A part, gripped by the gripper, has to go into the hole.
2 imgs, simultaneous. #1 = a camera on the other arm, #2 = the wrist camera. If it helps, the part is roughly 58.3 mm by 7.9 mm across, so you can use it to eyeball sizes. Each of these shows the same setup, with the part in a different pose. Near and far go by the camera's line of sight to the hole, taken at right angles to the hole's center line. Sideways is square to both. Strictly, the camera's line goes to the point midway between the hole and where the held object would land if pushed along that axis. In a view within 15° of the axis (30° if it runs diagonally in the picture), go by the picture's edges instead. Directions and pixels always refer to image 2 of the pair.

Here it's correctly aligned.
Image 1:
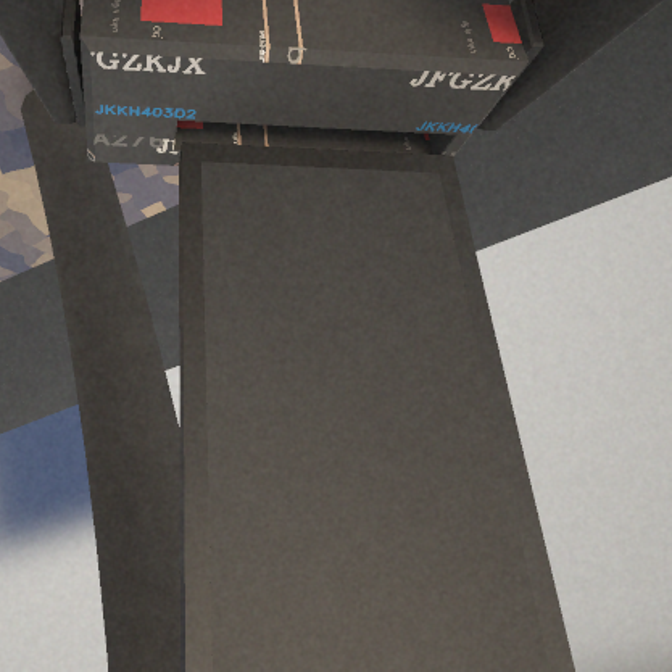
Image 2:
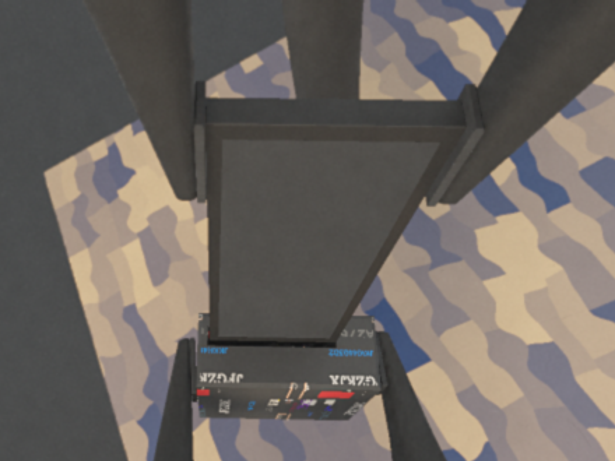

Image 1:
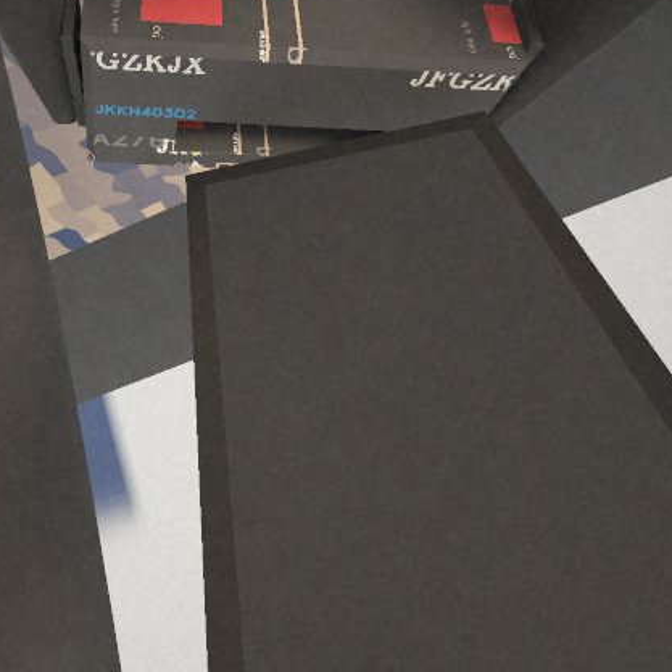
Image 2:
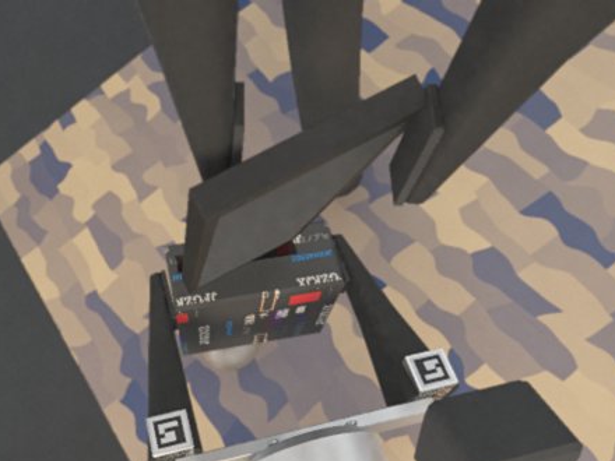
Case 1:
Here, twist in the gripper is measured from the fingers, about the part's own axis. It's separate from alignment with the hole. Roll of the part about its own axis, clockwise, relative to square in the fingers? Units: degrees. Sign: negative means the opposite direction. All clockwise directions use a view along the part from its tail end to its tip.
-29

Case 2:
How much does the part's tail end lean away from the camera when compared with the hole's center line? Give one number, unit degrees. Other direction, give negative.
-18
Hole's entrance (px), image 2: [236, 254]
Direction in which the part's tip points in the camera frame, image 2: [-0.06, 0.04, 1.00]

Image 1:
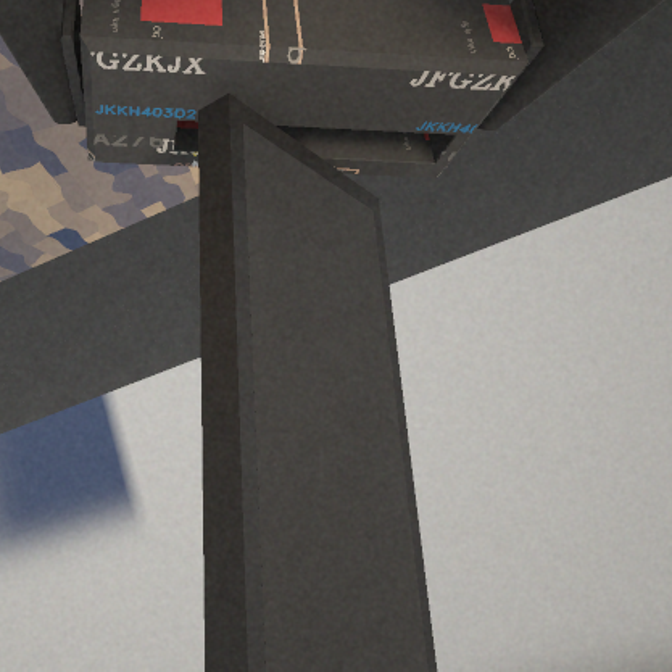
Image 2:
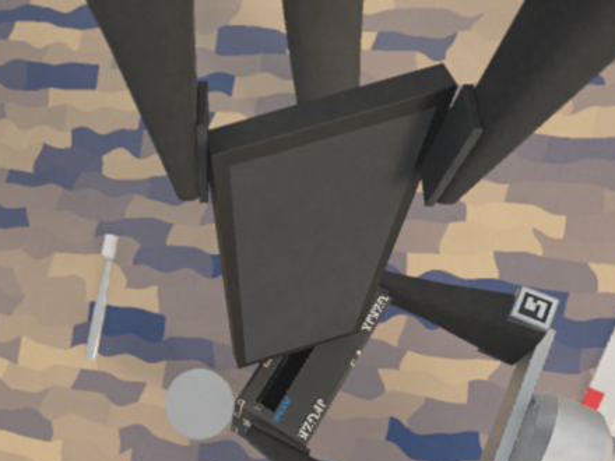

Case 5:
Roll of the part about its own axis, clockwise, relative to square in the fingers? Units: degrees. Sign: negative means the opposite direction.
-17

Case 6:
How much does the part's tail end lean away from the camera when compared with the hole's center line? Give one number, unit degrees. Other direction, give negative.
0
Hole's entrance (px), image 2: [298, 352]
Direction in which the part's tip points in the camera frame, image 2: [0.09, 0.40, 0.91]

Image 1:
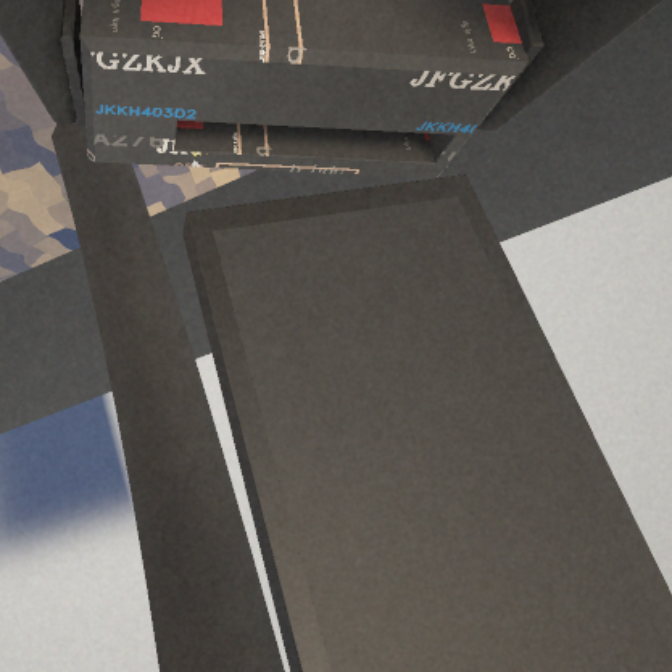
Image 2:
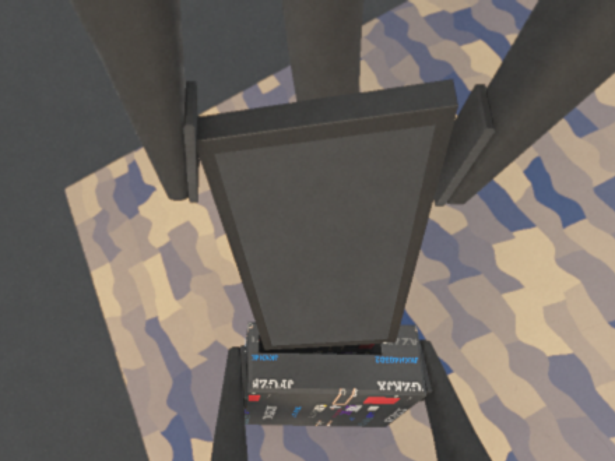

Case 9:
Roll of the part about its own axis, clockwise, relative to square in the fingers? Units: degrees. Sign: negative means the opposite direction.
0
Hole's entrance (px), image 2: [319, 344]
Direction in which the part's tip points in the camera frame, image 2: [0.21, 0.38, 0.90]

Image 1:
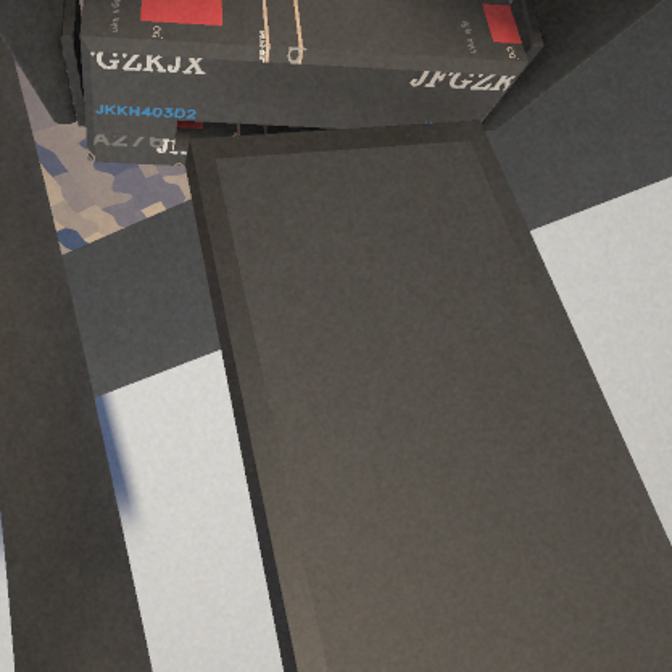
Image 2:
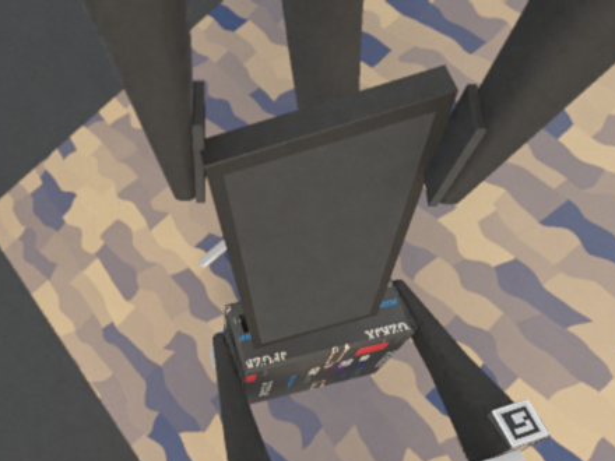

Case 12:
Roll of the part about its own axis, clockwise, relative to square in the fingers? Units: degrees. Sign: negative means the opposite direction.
-15

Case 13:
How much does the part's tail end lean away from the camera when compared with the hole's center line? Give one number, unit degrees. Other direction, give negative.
-5
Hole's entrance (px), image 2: [300, 309]
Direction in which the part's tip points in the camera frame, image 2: [0.16, 0.32, 0.93]
